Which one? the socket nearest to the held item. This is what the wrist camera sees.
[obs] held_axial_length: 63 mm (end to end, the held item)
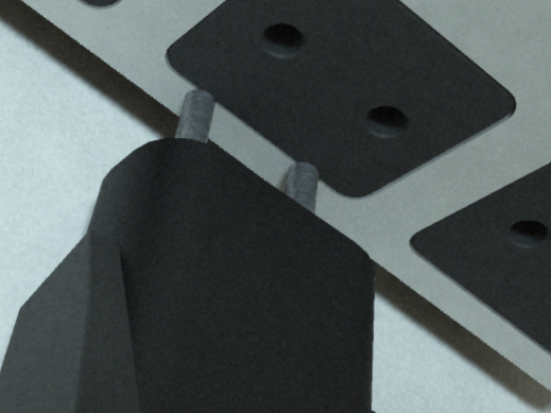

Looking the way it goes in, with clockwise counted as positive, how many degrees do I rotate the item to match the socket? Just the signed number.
+2

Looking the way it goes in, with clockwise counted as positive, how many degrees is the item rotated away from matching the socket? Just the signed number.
-2

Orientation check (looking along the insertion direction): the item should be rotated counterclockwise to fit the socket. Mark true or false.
False

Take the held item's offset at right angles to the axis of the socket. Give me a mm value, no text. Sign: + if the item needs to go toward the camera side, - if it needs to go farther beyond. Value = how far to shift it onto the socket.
11.7

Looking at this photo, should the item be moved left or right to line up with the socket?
It should be moved right.

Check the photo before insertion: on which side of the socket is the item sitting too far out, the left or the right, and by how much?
The left, 10.2 mm
